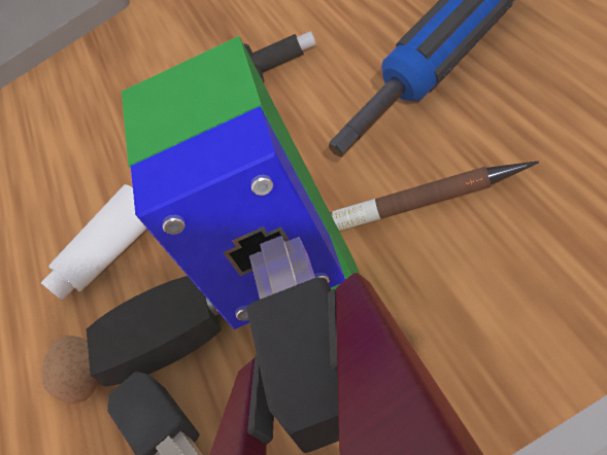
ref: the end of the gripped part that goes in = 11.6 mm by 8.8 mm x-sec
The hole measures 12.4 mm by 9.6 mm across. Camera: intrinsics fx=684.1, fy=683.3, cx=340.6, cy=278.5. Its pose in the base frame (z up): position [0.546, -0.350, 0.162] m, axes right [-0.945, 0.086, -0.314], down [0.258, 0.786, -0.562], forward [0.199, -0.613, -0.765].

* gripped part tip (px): (278, 254)
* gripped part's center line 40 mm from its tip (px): (322, 408)
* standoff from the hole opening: 4.1 mm
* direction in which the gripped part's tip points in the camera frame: [-0.26, -0.73, 0.64]

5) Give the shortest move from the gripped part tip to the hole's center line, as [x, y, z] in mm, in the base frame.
[4.1, 0.8, -0.9]
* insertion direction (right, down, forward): [-0.26, -0.73, 0.64]

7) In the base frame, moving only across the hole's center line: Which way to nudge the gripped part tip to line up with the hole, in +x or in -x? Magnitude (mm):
+x, 4.1 mm

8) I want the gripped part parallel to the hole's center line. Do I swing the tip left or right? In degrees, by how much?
0.0°
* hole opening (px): (260, 252)
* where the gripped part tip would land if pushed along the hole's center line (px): (275, 242)

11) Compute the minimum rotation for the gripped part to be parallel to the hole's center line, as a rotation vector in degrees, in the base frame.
[0, 0, 0]

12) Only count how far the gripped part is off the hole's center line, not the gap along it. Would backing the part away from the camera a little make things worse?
No

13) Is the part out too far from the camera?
No

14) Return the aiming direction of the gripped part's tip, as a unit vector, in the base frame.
[0.18, -0.98, 0.00]
